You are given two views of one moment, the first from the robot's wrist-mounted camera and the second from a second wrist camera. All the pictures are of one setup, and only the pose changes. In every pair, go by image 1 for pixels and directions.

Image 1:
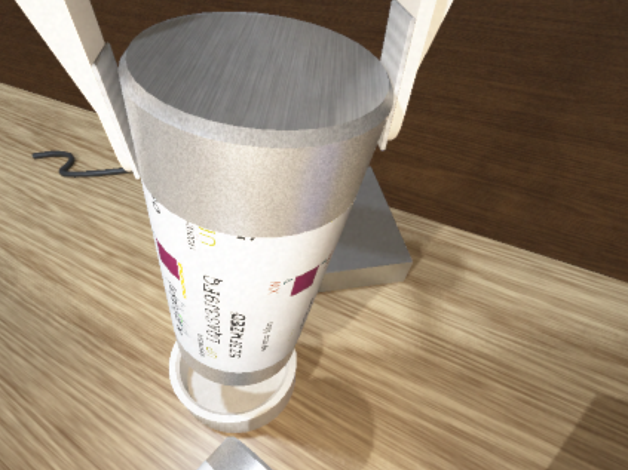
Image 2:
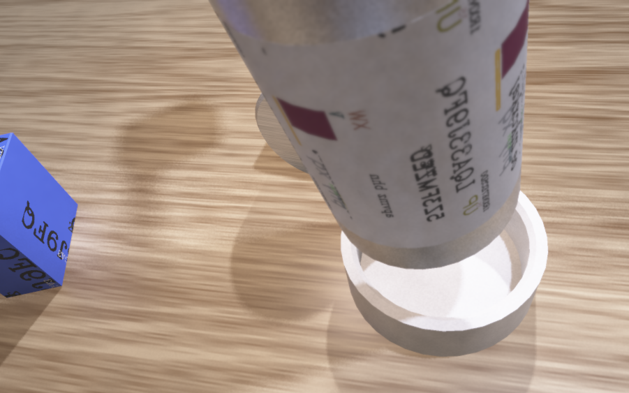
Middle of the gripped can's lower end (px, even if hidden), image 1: (236, 332)
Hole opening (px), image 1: (231, 359)

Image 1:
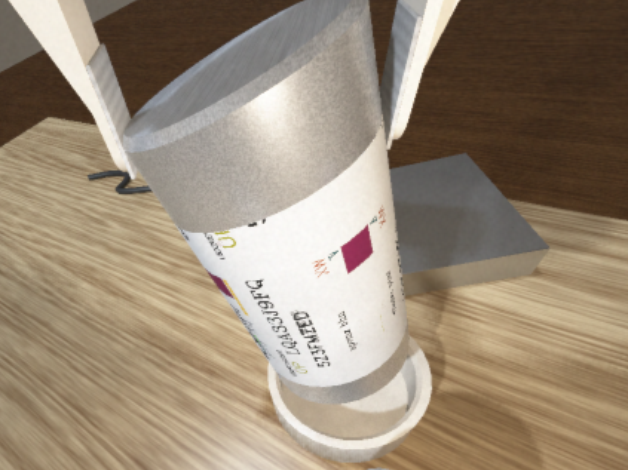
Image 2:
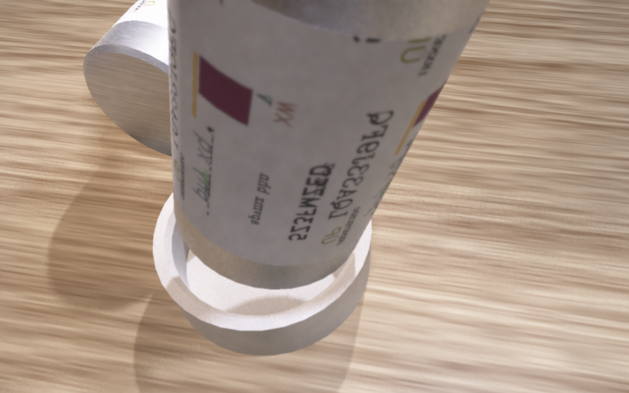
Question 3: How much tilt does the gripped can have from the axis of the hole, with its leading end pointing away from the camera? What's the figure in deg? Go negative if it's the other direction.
-2
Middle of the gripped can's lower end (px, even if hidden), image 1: (337, 347)
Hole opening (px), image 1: (345, 370)
